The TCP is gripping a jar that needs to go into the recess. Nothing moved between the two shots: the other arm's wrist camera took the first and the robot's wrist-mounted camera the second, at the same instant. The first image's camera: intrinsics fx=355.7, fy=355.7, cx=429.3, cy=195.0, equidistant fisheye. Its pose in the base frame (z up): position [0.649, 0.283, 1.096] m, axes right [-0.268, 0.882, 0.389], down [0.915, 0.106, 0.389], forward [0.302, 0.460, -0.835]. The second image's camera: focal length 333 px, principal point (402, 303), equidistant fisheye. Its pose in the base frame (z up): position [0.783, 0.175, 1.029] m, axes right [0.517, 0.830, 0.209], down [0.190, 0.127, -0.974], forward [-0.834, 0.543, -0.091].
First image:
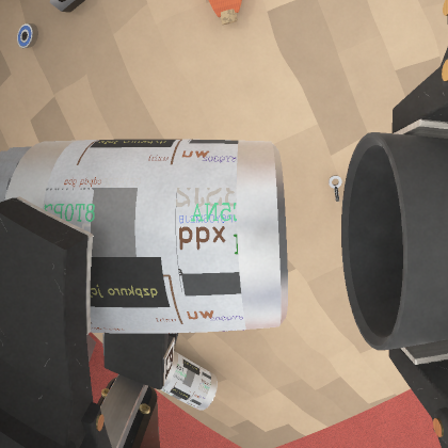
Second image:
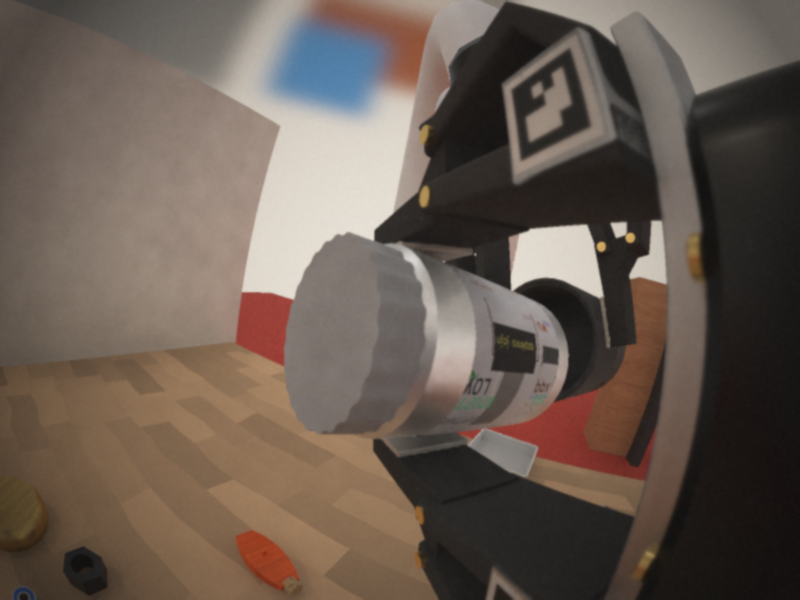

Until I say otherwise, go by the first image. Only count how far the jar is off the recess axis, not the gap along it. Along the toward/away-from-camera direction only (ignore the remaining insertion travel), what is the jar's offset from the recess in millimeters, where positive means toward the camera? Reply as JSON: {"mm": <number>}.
{"mm": -9}
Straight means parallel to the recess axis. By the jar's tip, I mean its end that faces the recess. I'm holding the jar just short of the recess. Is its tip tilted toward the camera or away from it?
Away from the camera.
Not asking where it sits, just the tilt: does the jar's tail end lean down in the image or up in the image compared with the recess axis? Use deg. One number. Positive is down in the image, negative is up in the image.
1.5
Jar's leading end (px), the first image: (276, 234)
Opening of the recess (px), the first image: (363, 241)
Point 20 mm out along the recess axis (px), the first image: (292, 243)
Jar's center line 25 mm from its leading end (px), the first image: (192, 235)
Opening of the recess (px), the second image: (539, 340)
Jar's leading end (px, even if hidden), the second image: (512, 360)
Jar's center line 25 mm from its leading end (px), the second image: (476, 355)
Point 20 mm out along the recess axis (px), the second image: (518, 338)
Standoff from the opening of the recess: 24 mm
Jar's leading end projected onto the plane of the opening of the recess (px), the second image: (538, 360)
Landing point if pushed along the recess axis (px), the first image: (355, 233)
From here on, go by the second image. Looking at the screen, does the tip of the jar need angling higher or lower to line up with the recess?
Higher
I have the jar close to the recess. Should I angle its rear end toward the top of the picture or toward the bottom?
Bottom
